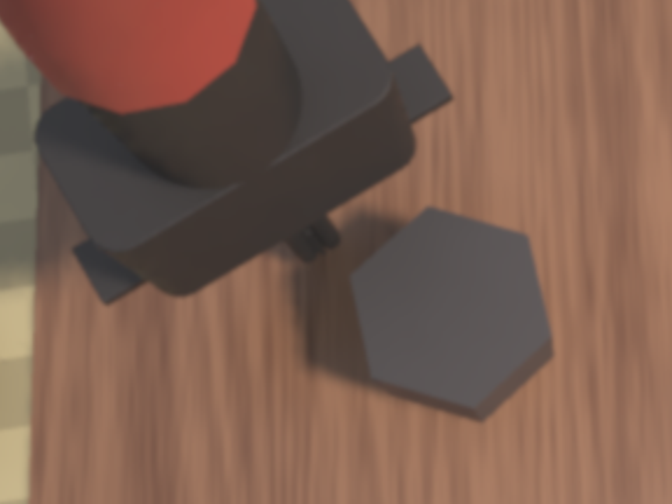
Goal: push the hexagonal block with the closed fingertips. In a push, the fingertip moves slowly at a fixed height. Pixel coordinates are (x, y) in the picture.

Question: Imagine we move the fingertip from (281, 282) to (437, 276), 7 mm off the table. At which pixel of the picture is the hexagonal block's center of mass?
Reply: (456, 317)

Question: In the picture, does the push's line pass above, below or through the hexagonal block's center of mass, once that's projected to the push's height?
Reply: Above it

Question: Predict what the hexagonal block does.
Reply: It slides, and turns clockwise by about 25° (seen from above).
